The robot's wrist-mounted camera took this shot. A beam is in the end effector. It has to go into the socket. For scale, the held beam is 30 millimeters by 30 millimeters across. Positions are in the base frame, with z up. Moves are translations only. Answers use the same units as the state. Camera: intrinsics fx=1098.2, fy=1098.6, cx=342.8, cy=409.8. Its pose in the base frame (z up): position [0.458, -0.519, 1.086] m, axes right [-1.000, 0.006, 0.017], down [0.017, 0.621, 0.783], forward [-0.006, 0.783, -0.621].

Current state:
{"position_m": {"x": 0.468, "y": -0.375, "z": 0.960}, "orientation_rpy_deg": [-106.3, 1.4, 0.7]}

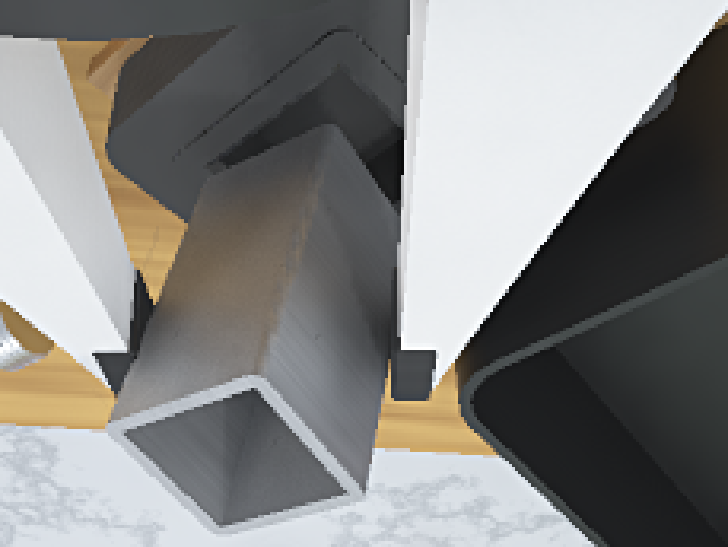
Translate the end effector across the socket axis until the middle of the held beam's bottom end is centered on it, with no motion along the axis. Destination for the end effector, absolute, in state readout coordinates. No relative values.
{"x": 0.463, "y": -0.379, "z": 0.960}
